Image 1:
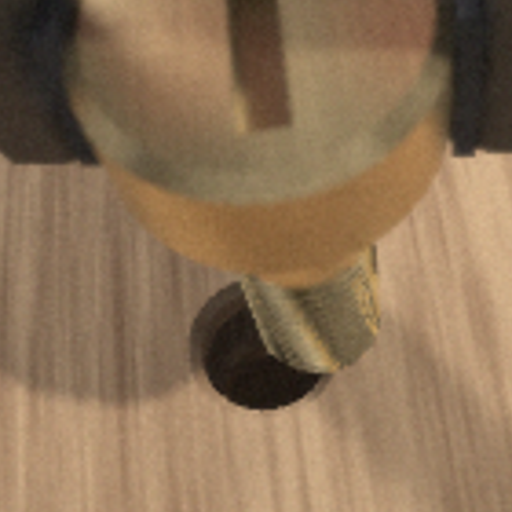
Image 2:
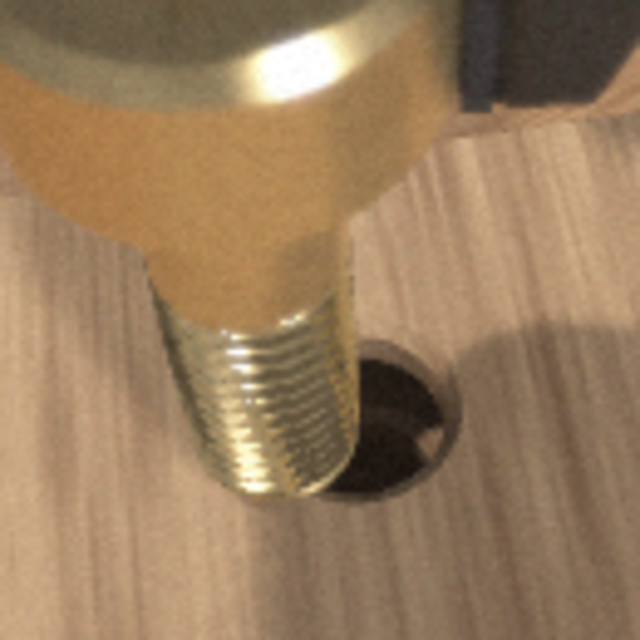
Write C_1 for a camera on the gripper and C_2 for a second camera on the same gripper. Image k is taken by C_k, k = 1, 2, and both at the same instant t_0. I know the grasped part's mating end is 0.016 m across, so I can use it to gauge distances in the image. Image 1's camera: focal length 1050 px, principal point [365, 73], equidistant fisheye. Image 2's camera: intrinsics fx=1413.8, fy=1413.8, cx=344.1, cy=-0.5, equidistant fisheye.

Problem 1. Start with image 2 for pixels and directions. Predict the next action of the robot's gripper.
Move the grasped part 8 mm right and 2 mm farther from the camera. Then slide it straight in.

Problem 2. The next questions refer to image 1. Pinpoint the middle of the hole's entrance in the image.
[263, 345]

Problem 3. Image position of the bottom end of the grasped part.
[320, 318]

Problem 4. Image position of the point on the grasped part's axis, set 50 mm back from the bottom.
[275, 120]

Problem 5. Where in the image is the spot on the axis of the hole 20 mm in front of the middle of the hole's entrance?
[242, 283]

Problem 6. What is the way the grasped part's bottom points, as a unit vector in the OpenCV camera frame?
[0.04, 0.55, 0.83]

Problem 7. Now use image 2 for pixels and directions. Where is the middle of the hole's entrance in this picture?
[356, 406]

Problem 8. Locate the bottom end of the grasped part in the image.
[275, 429]

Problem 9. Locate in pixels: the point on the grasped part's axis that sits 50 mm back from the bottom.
[221, 72]

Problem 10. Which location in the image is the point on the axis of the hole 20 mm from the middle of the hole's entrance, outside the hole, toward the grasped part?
[349, 300]

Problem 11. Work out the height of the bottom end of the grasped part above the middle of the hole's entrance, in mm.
2 mm

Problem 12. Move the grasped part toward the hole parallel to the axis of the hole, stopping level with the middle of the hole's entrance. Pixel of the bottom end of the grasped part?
[276, 436]

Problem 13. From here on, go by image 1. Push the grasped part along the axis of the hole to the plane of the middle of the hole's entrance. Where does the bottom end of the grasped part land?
[321, 322]

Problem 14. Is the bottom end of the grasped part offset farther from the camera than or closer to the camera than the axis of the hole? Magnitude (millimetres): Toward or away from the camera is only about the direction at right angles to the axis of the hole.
Farther, 1 mm
